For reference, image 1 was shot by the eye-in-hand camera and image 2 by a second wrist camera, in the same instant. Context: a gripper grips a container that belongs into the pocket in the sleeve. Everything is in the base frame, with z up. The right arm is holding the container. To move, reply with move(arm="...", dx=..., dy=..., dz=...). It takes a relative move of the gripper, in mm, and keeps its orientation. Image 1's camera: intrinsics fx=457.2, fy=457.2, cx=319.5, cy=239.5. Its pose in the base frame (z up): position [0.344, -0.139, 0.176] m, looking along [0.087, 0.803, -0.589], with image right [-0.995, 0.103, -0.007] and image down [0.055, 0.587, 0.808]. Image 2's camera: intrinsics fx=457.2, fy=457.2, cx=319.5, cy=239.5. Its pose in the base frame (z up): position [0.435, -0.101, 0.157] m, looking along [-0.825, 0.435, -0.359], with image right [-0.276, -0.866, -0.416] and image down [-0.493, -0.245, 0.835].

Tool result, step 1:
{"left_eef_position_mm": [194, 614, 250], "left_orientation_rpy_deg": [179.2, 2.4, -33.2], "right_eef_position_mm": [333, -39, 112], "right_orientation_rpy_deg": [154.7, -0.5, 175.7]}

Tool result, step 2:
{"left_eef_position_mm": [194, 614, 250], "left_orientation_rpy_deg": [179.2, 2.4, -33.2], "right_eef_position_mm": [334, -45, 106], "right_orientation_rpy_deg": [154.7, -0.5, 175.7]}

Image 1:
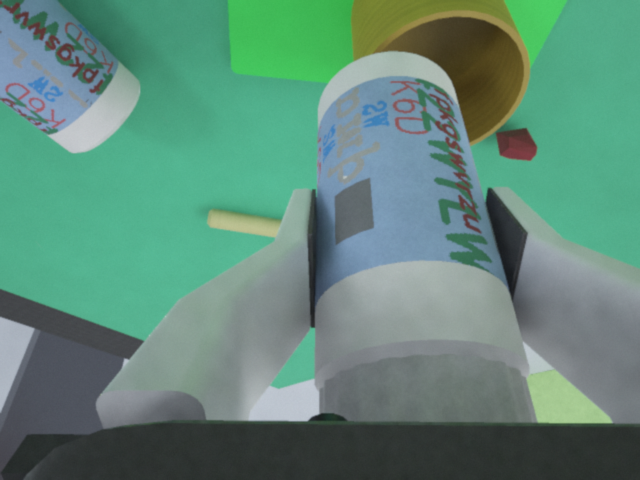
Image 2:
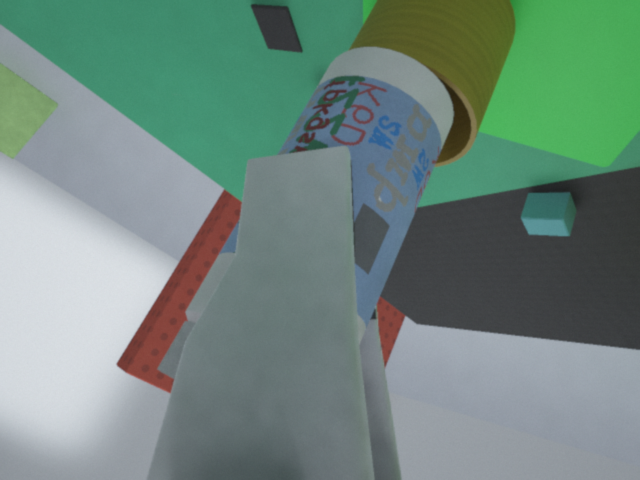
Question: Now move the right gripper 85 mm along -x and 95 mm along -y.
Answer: move(arm="right", dx=-85, dy=-95, dz=0)
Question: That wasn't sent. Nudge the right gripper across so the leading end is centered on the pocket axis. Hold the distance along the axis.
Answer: move(arm="right", dx=-18, dy=3, dz=0)
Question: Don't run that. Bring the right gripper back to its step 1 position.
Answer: move(arm="right", dx=-1, dy=6, dz=6)
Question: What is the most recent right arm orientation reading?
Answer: [154.7, -0.5, 175.7]
